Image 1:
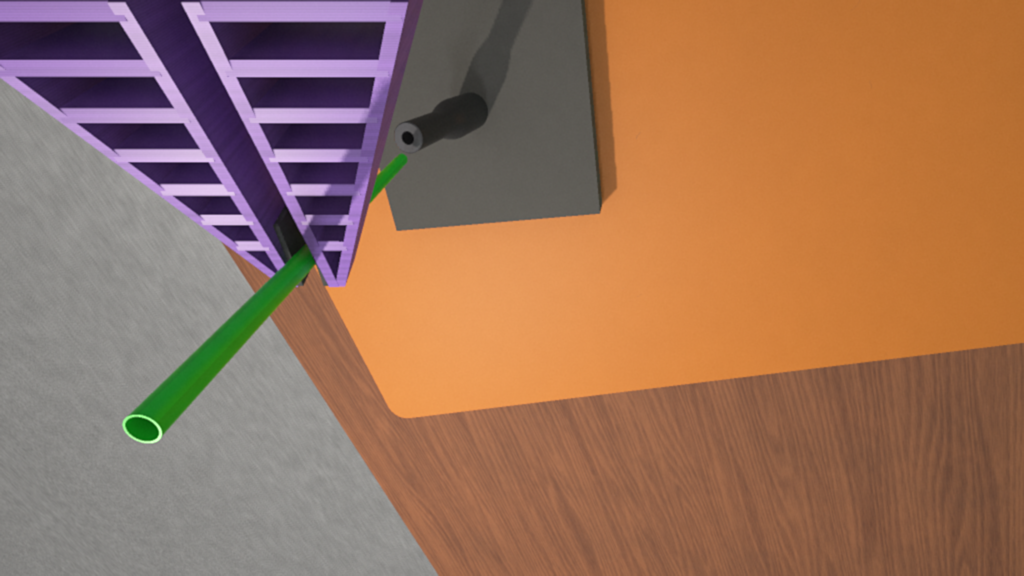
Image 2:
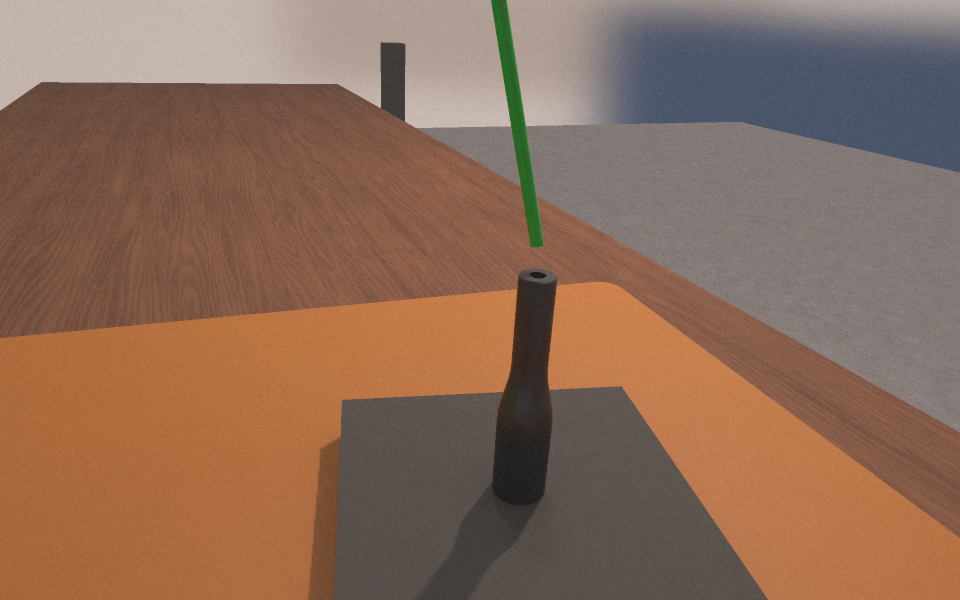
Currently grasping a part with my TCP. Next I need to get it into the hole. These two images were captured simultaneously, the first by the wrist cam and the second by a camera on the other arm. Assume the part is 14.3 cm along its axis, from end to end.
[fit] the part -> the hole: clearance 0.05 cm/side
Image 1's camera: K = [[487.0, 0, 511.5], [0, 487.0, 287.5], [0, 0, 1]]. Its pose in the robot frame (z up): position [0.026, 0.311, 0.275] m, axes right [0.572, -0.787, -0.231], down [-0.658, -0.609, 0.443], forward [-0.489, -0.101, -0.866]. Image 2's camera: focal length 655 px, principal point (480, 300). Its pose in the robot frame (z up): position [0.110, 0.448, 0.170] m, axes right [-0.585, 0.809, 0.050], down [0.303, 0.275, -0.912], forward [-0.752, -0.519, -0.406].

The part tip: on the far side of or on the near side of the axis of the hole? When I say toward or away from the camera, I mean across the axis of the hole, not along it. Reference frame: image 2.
far side

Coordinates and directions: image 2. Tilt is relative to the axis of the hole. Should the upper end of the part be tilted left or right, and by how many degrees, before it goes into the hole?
Right, 13.2 degrees

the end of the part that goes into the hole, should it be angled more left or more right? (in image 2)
left

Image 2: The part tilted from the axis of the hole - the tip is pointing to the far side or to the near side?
far side

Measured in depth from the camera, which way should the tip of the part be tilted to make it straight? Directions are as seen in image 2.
Toward the camera

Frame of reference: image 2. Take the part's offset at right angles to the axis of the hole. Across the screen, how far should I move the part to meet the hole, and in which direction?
1 mm to the right

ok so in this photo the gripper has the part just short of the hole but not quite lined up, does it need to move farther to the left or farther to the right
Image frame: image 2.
farther to the right
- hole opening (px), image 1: (407, 138)
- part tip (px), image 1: (402, 159)
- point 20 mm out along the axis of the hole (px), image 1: (383, 148)
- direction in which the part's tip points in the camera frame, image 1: [0.00, -0.45, 0.89]
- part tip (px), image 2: (537, 244)
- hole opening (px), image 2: (538, 275)
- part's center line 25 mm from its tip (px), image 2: (524, 164)
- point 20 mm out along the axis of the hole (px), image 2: (544, 210)
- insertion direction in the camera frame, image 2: [-0.05, 0.91, 0.41]
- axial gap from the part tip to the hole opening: 7 mm
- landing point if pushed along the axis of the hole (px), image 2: (535, 267)
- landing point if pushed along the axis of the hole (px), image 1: (410, 155)

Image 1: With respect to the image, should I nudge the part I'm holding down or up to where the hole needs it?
up
